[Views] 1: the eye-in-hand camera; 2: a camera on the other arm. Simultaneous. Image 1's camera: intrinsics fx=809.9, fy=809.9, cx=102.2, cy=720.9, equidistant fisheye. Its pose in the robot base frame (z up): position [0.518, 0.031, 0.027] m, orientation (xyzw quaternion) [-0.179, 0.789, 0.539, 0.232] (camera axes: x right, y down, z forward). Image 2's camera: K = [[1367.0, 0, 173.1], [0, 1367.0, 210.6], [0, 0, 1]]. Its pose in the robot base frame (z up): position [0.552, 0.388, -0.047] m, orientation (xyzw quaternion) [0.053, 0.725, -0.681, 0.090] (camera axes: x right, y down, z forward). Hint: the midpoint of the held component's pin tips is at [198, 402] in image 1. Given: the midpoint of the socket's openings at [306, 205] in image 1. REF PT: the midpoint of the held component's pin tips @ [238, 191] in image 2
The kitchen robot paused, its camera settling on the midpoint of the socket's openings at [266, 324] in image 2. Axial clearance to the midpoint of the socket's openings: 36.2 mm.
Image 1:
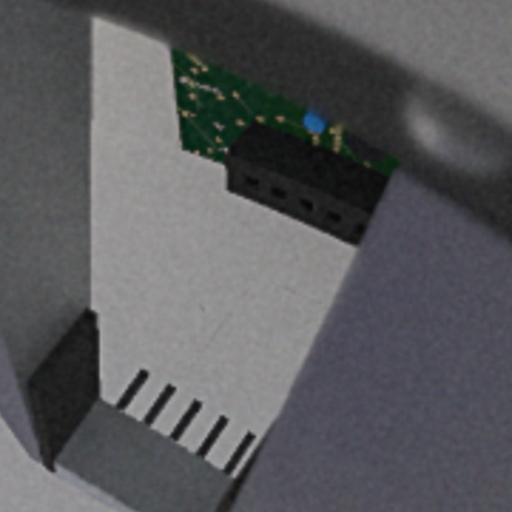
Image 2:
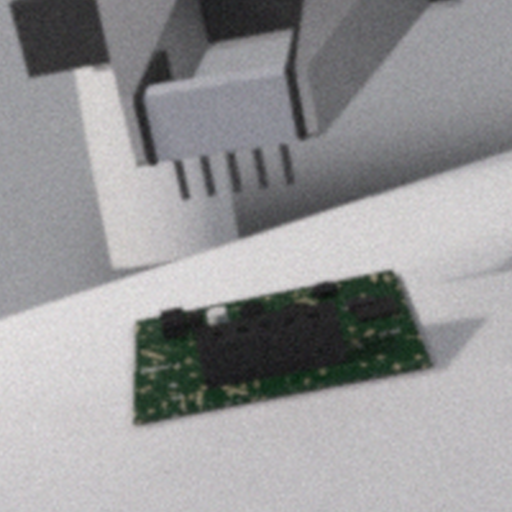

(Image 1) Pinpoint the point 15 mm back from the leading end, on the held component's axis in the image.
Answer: [149, 473]
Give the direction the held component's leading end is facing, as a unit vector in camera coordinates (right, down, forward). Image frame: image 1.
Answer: [0.54, -0.84, 0.00]
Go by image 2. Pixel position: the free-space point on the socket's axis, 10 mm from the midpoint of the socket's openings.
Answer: [257, 281]
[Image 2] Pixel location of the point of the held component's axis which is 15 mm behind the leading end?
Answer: [222, 117]
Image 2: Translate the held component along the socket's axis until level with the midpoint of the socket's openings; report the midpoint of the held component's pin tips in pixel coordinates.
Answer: [272, 356]
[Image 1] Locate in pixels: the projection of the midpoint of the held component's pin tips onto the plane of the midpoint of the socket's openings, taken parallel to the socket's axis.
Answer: [301, 257]
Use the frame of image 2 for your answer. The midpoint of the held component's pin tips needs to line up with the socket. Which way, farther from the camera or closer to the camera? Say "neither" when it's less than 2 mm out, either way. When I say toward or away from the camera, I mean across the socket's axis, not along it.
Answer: Farther
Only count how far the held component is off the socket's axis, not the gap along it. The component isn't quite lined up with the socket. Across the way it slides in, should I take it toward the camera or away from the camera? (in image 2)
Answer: away
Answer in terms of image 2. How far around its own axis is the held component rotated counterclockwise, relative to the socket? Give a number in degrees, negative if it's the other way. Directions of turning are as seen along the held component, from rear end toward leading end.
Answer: -9
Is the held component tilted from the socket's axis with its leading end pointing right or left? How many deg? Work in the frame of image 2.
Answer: 0 deg
